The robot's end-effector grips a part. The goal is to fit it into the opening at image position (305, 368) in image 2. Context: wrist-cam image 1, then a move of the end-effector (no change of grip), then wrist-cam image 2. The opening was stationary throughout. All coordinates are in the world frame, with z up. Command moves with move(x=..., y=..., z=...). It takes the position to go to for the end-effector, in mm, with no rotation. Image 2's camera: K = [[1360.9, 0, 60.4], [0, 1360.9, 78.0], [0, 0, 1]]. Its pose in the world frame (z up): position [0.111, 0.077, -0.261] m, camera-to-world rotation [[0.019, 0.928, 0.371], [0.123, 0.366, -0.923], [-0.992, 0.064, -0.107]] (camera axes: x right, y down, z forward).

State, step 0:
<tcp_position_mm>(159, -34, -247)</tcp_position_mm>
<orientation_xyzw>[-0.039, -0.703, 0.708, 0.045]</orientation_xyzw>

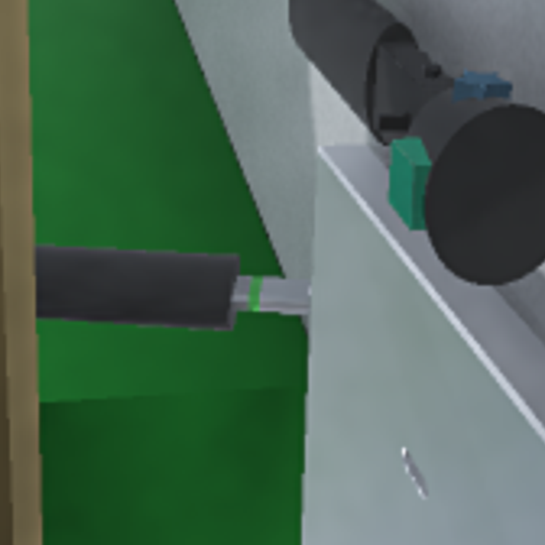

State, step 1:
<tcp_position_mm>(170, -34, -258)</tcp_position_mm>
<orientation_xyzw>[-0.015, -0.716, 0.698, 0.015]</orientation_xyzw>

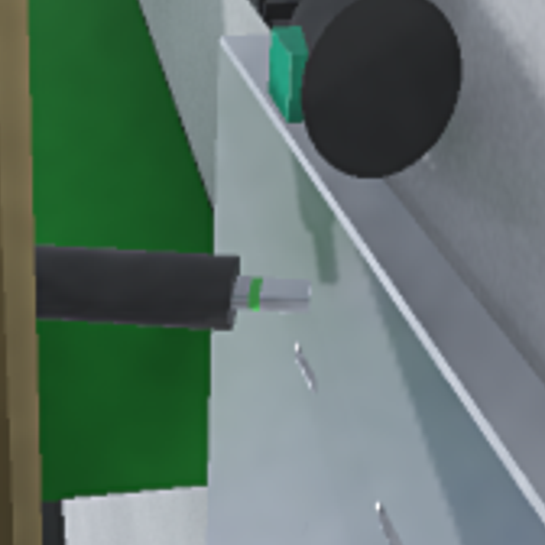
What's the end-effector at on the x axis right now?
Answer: 170 mm
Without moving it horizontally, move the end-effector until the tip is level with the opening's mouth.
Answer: move(x=170, y=-34, z=-260)
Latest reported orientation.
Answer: [-0.015, -0.716, 0.698, 0.015]
